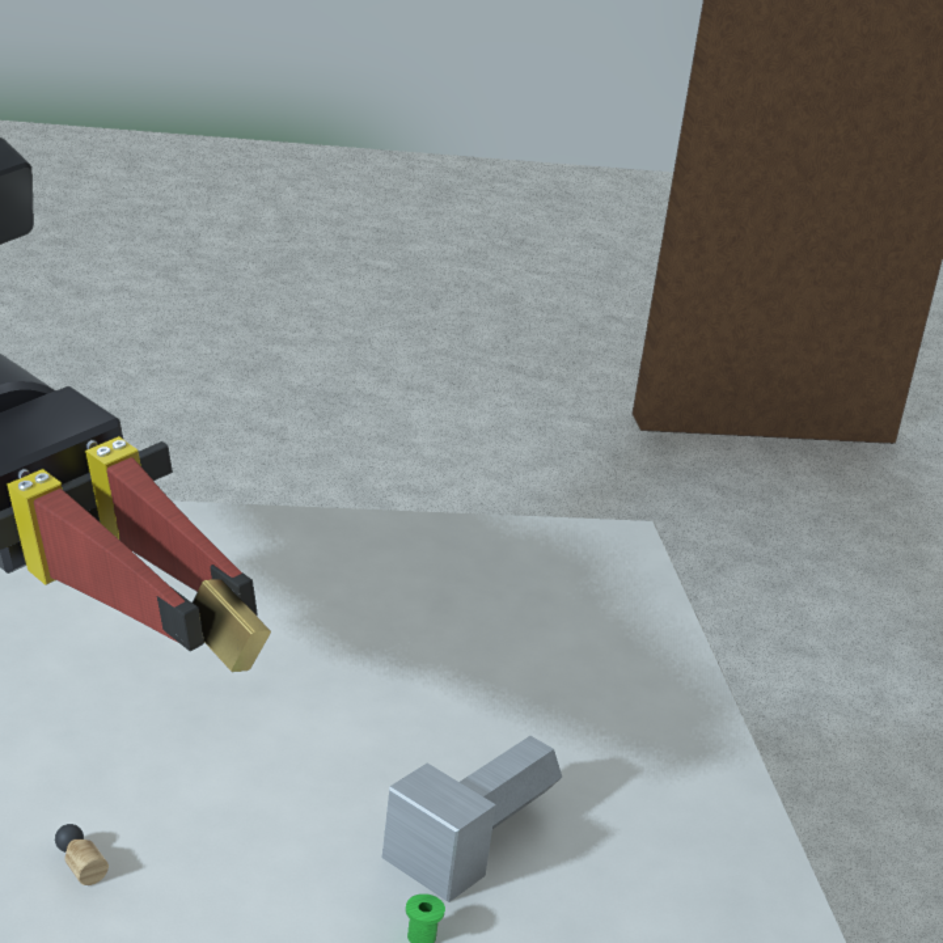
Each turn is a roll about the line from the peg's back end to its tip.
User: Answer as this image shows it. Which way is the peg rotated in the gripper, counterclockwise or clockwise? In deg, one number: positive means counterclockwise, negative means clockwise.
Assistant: -30
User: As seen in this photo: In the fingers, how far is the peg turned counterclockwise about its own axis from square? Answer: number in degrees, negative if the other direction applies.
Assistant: -30
